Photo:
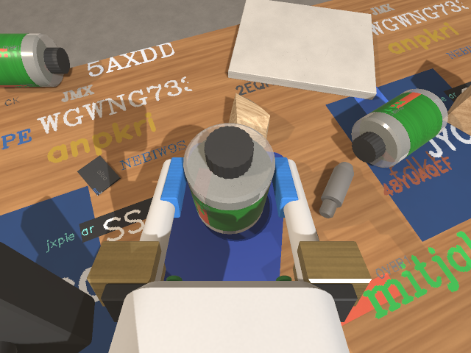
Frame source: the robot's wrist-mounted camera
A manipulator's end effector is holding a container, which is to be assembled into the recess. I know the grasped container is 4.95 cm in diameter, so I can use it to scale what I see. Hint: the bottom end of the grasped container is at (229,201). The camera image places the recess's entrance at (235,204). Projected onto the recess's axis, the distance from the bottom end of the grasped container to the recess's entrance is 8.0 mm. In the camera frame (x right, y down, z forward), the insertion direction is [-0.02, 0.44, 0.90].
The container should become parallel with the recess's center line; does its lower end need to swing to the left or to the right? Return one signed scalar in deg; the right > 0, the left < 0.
-2
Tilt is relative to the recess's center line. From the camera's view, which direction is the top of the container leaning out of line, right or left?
Left
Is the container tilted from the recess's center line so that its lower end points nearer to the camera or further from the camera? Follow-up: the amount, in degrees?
1 degree nearer
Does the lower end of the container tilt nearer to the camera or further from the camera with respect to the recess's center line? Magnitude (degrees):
1 degree nearer
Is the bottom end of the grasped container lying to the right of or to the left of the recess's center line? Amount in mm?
5 mm left
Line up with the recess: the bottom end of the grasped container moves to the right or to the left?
right
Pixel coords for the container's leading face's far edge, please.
(232,174)
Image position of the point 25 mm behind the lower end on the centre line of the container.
(229,187)
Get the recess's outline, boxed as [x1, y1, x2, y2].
[201, 173, 270, 239]
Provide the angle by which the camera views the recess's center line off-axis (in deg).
19
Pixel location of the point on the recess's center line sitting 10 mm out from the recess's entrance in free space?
(236,199)
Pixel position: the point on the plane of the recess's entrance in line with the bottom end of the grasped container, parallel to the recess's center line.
(229,205)
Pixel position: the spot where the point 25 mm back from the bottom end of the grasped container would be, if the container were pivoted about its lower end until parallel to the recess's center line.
(230,188)
